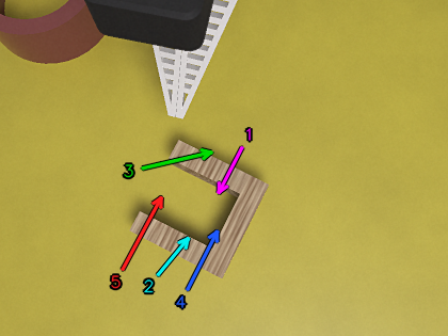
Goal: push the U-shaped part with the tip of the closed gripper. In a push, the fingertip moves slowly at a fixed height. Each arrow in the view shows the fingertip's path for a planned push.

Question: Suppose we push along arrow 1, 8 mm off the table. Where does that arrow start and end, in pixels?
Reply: From (241, 147) to (218, 192)

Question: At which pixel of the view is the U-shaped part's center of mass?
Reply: (208, 213)

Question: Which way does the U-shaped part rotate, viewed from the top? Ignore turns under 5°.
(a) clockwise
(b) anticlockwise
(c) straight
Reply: c
